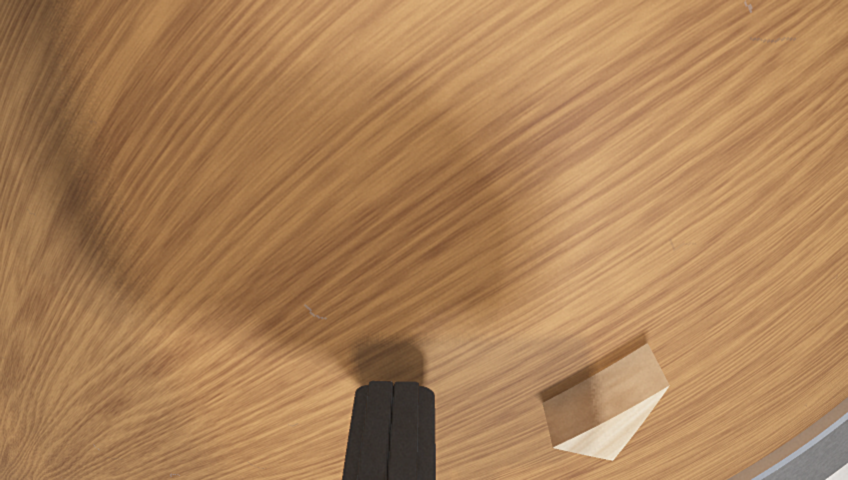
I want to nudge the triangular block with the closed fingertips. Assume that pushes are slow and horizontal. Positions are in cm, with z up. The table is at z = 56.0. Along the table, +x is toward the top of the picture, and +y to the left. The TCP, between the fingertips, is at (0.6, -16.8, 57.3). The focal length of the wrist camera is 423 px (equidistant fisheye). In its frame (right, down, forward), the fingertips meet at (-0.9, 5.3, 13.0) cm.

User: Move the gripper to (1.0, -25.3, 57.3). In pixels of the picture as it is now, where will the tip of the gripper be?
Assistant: (641, 385)

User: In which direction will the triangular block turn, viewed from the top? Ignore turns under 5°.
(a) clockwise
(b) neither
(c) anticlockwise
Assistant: a

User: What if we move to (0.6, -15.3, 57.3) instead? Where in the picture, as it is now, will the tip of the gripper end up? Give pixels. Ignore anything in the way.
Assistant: (349, 402)
